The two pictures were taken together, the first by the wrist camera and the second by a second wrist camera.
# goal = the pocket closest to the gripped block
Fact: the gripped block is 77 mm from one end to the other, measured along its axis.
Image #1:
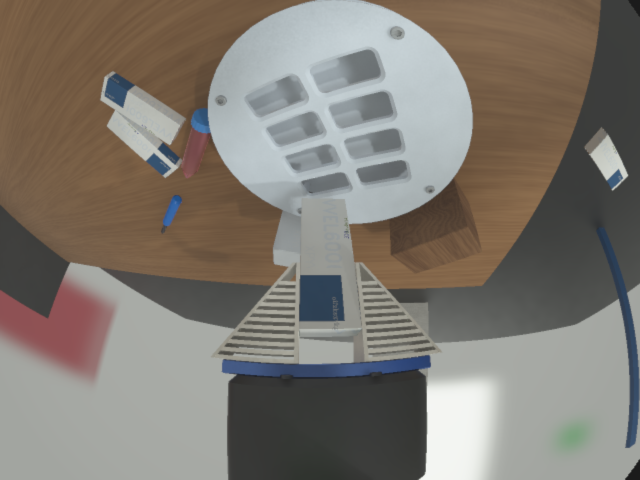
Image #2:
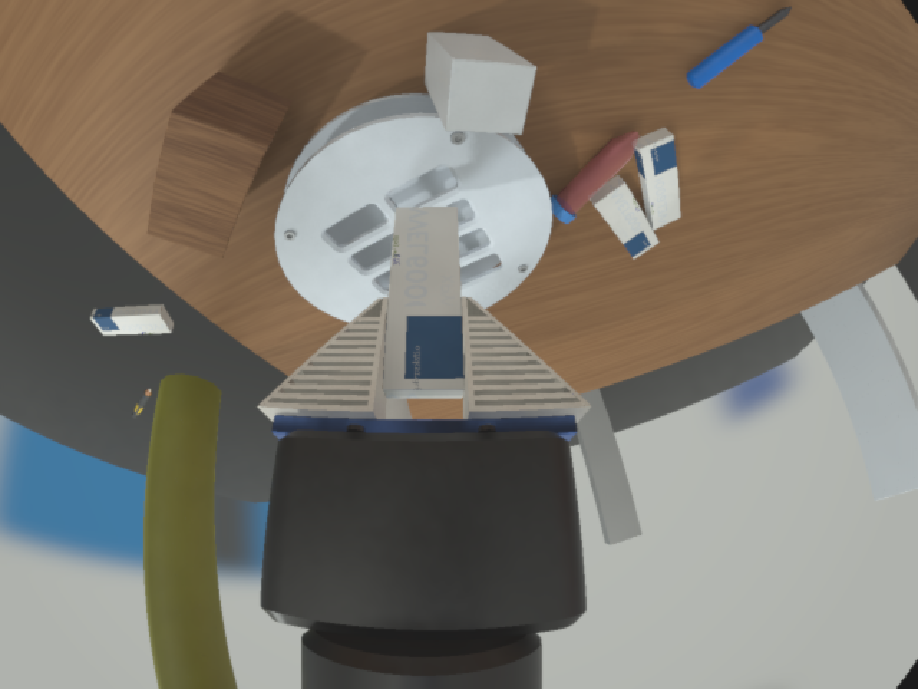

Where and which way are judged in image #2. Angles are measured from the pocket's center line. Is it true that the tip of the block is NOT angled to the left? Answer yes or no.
yes

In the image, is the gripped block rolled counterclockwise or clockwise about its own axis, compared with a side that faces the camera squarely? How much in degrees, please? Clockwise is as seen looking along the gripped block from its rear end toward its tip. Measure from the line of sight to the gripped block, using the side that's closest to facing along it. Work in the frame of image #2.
3 degrees counterclockwise

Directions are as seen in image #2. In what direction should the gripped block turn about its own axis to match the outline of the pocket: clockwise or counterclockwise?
counterclockwise

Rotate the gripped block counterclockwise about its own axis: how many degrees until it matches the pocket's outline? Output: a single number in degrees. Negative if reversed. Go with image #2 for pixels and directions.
+26

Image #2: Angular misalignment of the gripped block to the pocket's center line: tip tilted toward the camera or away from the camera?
toward
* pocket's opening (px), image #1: (324, 186)
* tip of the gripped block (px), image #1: (322, 204)
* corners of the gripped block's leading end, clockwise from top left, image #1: (301, 197), (345, 198), (343, 210), (301, 209)
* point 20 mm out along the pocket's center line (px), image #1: (321, 210)
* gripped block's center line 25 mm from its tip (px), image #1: (324, 236)
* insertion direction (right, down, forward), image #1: [0.15, -0.83, 0.53]
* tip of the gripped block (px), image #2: (426, 214)
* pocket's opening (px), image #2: (423, 192)
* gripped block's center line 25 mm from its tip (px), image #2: (425, 260)
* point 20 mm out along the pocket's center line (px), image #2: (429, 218)
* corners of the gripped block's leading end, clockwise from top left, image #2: (395, 207), (457, 206), (456, 222), (397, 223)
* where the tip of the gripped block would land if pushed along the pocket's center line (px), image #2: (422, 194)
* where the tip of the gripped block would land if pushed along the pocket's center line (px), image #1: (325, 185)

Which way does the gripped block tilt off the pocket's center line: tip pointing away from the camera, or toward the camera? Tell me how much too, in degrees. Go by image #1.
8 degrees away

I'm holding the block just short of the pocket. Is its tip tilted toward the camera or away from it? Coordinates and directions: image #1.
Away from the camera.

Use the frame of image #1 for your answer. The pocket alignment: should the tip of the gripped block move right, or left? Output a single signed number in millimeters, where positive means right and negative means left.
-1
